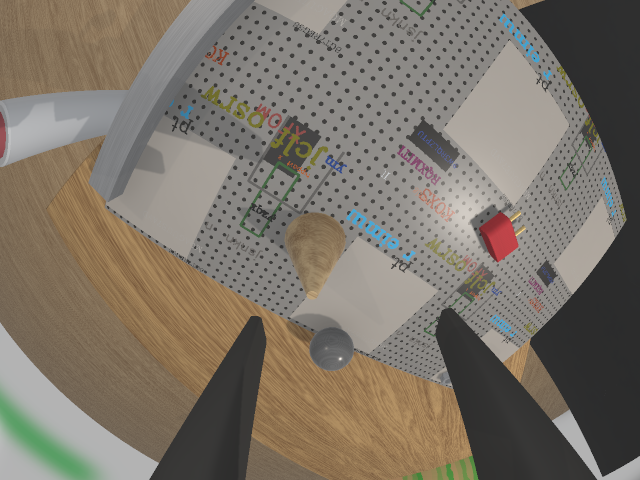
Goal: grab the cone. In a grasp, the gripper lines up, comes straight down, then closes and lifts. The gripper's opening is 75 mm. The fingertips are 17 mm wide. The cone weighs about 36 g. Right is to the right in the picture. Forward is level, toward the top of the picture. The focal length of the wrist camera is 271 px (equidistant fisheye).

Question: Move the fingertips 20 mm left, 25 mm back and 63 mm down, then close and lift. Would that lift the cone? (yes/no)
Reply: yes

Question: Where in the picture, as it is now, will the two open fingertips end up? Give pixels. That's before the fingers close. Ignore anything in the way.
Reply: (255, 287) and (368, 285)
